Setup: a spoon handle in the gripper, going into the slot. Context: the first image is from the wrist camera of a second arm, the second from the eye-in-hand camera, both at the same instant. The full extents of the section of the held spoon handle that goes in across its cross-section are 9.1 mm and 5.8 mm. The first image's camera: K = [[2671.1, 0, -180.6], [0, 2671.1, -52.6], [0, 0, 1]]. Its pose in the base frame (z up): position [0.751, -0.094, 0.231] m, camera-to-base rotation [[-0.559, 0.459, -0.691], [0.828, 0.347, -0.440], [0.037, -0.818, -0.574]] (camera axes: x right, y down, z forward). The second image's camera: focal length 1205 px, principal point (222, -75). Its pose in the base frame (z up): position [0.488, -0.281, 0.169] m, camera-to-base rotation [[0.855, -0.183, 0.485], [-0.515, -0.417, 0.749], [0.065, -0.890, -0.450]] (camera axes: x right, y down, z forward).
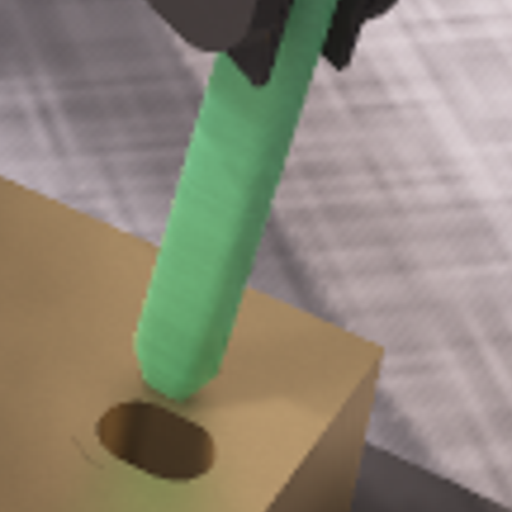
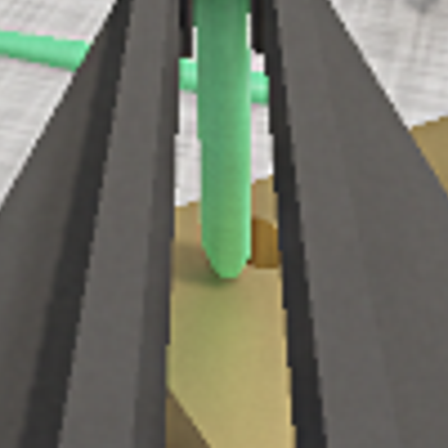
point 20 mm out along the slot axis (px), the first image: (180, 289)
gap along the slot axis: 0.4 mm
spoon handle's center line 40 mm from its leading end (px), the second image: (222, 29)
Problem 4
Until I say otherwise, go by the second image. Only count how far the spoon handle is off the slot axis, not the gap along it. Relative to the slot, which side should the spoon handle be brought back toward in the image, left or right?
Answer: Right
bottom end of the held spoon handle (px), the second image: (226, 266)
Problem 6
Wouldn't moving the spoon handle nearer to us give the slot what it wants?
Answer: No
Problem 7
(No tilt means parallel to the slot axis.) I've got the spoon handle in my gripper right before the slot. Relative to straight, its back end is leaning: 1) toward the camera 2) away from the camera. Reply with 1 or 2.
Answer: 2
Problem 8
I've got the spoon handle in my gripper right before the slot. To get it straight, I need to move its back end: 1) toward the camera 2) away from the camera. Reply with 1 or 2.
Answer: 1
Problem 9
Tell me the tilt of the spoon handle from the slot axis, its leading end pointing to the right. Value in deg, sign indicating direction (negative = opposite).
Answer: 4.9
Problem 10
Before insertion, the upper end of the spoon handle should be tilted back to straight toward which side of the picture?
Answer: Right
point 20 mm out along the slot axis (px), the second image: (268, 137)
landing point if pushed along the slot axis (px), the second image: (225, 269)
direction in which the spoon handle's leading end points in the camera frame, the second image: [0.01, 0.92, 0.39]
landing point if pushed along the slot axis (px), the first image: (167, 385)
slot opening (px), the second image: (258, 242)
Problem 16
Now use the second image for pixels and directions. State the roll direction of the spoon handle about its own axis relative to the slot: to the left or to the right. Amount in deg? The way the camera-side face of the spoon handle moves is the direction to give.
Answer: left, 1.0°
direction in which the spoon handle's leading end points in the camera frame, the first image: [-0.14, 0.80, 0.59]
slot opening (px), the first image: (156, 440)
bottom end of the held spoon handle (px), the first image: (168, 382)
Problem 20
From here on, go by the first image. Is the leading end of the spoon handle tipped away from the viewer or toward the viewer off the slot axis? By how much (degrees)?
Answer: away, 0.1°
